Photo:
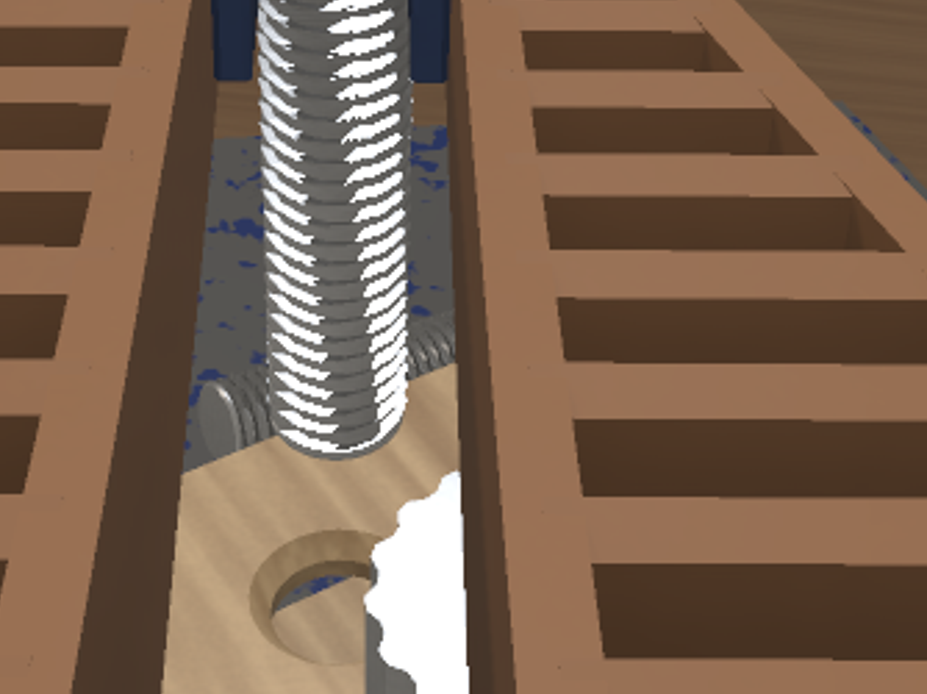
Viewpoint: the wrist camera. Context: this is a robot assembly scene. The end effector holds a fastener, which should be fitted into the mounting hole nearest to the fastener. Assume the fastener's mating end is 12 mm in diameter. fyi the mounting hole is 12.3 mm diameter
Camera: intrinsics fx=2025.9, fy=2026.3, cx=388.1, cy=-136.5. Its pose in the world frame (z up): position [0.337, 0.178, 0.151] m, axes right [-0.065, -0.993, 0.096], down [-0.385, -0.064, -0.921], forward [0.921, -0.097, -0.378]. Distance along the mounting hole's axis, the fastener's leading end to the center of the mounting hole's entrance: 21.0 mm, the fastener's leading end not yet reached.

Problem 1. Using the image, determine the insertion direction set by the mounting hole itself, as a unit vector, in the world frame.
[0.05, -0.10, -0.99]
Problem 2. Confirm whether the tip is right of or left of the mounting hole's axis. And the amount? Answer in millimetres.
0.0 mm
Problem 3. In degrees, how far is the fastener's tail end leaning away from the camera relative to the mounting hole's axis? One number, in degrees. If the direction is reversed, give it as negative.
-5.2
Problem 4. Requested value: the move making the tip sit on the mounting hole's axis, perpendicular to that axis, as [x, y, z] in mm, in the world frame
[0.0, 0.0, 0.0]
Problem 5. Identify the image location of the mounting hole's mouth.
(338, 594)
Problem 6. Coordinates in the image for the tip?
(336, 411)
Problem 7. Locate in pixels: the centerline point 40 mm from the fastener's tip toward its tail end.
(336, 28)
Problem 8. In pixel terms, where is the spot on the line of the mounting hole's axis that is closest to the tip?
(336, 411)
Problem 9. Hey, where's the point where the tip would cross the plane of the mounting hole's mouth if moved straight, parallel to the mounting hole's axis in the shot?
(338, 595)
